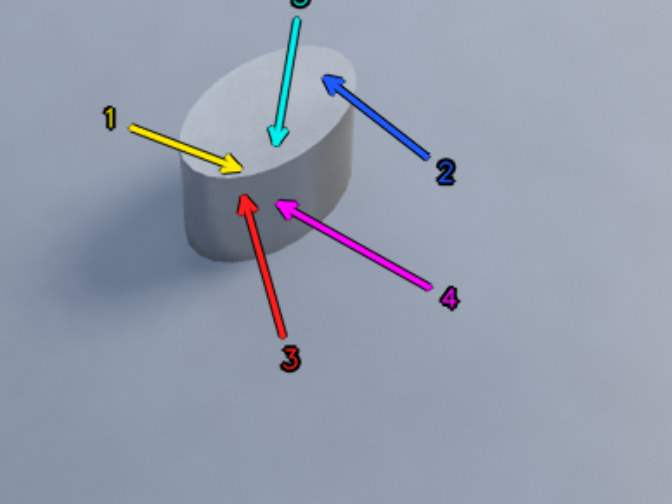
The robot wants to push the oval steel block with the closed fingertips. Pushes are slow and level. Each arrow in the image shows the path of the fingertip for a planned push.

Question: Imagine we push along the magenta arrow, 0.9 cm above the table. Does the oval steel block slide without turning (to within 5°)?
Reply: No.

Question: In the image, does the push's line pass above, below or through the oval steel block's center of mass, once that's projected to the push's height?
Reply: Below it

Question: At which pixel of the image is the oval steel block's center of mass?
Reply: (269, 152)

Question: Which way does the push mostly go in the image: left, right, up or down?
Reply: left

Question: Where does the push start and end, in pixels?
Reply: From (428, 287) to (279, 204)
